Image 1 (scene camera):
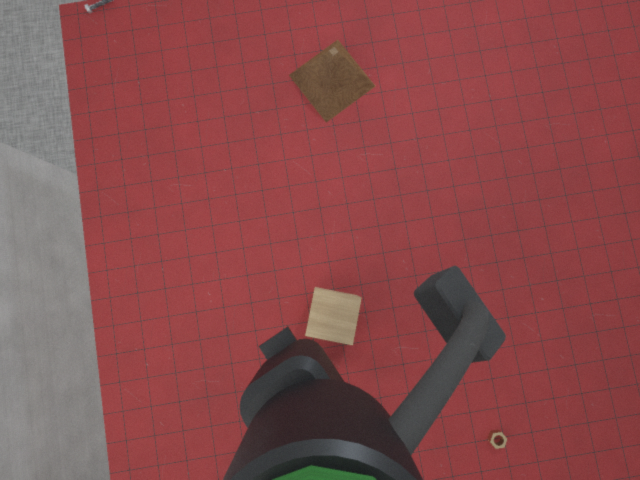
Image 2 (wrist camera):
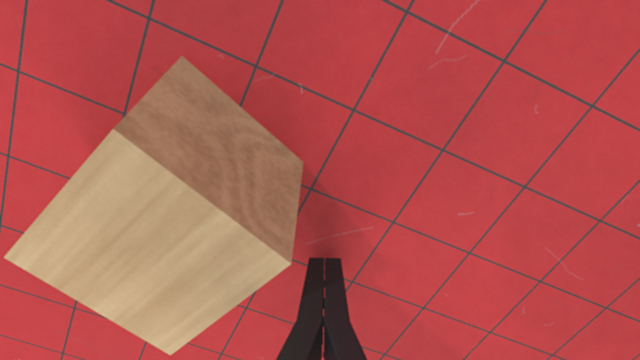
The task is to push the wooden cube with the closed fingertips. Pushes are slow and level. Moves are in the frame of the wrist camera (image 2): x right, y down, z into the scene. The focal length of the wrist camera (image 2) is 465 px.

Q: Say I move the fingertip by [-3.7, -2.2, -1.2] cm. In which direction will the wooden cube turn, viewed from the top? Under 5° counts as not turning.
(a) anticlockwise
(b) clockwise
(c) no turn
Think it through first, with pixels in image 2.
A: The push goes from [324, 276] to [183, 203].
In image 2, it goes mostly left.
The center of mass is at [176, 202]. Projected to the push's height, it's at [191, 172].
The push's line passes below the center of mass.
Pushing left, below the center of mass, turns it clockwise.
Answer: b
